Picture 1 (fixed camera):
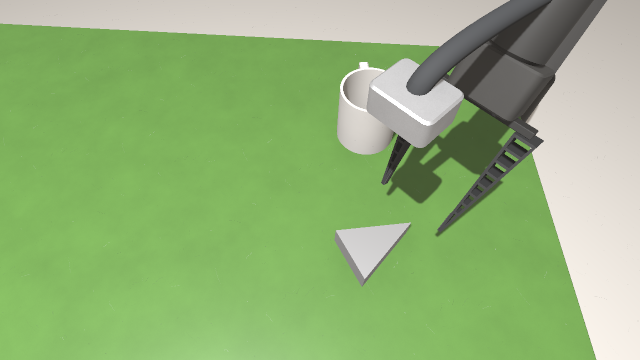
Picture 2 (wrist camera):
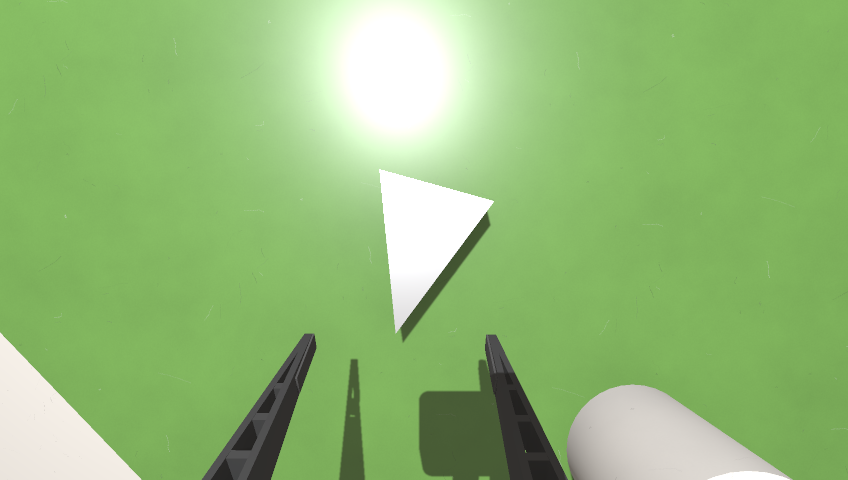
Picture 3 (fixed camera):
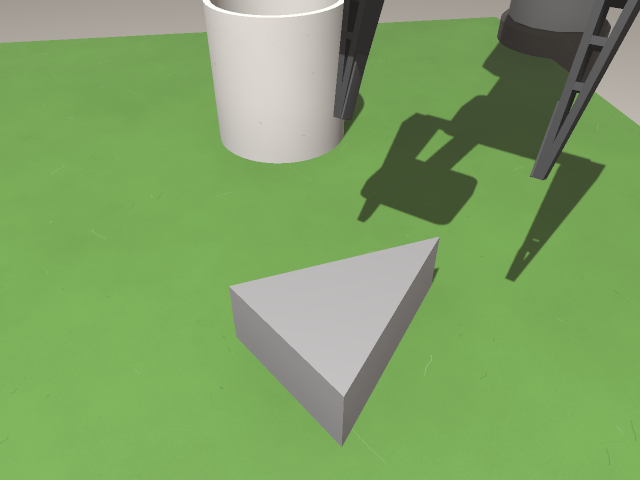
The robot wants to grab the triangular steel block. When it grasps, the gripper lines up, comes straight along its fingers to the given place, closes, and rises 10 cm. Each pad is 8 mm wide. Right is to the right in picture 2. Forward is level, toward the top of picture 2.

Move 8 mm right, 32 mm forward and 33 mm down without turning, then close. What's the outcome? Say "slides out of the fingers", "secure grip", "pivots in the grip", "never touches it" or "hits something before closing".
never touches it

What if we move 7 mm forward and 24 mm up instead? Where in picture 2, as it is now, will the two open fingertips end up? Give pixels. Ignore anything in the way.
(295, 340) and (496, 341)

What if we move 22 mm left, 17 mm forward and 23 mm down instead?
(283, 290) and (431, 291)
